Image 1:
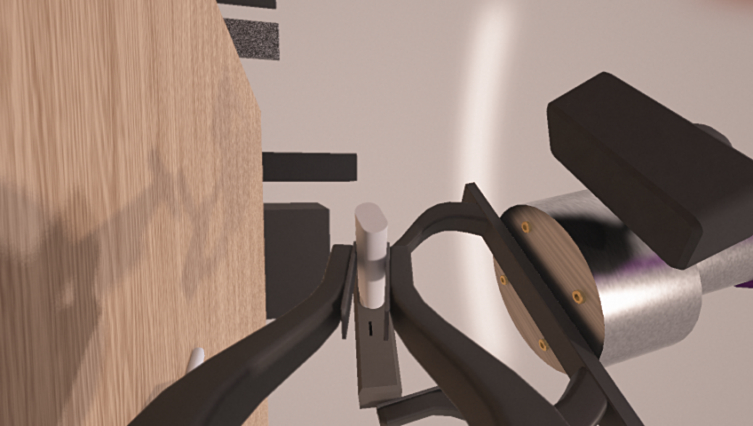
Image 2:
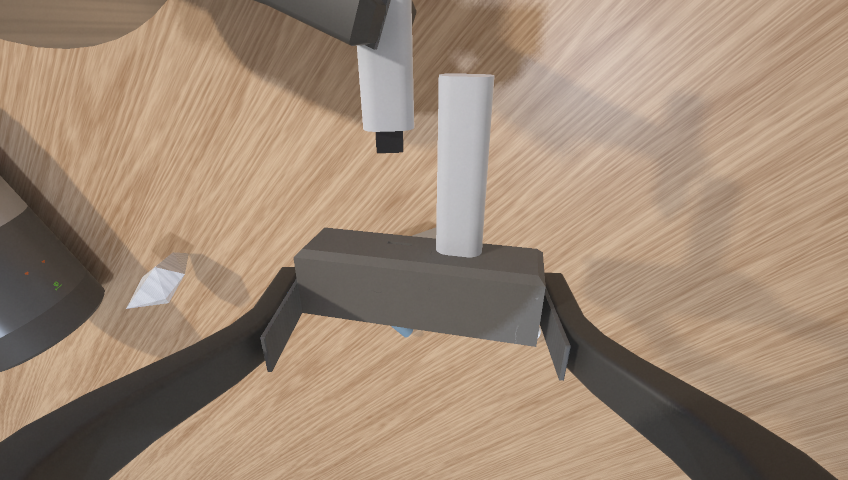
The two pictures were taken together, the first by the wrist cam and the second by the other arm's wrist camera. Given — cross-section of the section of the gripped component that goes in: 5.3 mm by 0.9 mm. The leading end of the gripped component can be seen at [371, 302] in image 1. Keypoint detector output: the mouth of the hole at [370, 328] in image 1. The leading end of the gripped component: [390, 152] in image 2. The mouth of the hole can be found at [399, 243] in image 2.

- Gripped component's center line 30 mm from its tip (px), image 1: [371, 242]
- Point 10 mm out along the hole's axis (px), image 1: [370, 314]
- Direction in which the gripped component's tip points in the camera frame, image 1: [-0.01, 0.69, 0.72]
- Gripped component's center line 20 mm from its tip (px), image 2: [384, 40]
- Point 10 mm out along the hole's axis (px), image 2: [398, 200]
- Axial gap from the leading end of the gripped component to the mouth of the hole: 20 mm
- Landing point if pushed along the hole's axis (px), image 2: [393, 243]
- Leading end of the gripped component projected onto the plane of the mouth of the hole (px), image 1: [372, 331]
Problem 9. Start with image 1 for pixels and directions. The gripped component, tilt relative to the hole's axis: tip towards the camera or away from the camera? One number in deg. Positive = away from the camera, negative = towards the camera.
1
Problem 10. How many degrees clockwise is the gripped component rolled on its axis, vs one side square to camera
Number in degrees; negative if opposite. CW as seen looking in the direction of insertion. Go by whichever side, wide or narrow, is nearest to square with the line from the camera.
-23
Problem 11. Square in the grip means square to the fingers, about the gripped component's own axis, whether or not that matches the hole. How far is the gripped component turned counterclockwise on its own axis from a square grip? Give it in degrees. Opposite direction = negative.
26
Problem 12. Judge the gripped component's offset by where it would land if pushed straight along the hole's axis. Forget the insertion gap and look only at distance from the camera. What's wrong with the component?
Too close to the camera.
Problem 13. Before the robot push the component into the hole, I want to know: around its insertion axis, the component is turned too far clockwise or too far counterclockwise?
Too far counterclockwise
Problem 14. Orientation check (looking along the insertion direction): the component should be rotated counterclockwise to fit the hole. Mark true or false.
False
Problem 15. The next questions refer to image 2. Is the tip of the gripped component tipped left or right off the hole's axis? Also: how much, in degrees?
Right, 1°
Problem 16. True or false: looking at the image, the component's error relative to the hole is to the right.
False
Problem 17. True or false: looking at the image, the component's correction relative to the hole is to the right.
True
